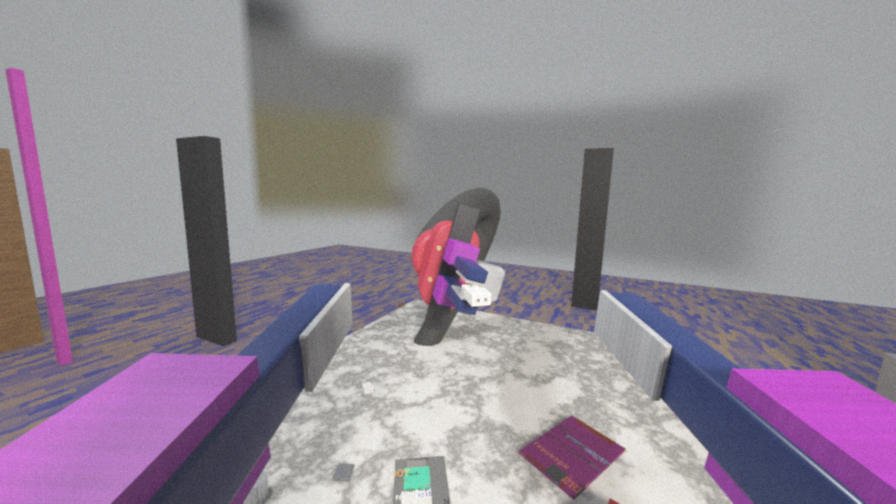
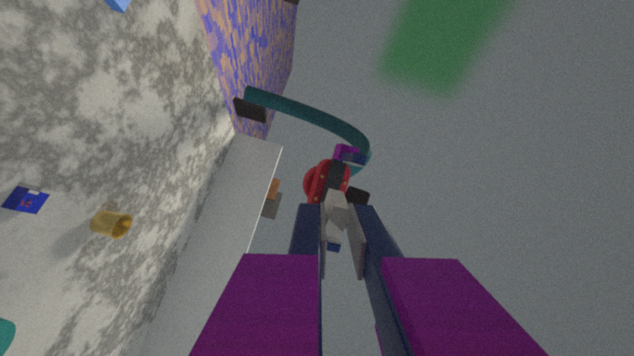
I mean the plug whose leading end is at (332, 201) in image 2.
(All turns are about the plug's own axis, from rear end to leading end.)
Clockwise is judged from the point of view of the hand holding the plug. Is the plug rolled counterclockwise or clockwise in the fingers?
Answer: Clockwise
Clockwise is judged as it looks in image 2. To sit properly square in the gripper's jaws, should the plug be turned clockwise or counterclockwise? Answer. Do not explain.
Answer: Counterclockwise
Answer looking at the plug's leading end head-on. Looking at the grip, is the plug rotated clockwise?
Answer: No
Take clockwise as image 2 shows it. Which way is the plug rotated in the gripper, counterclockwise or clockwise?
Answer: Clockwise
